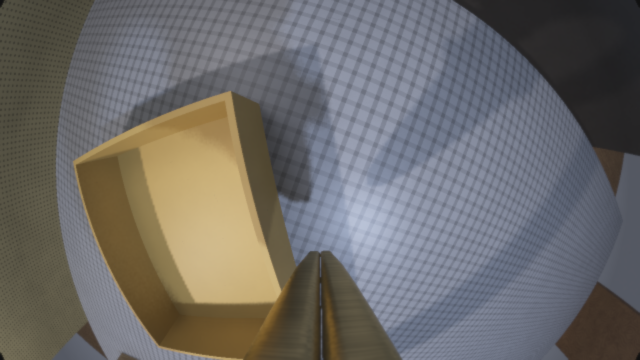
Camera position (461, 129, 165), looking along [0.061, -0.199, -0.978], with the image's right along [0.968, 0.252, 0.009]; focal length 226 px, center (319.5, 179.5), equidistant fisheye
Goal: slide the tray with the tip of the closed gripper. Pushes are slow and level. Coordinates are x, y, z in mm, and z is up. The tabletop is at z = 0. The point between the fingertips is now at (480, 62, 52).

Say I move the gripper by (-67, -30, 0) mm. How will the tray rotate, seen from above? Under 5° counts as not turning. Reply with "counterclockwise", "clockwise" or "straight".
straight

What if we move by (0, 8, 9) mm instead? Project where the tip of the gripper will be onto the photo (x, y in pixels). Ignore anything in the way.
(323, 255)

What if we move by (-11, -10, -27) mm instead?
(301, 246)
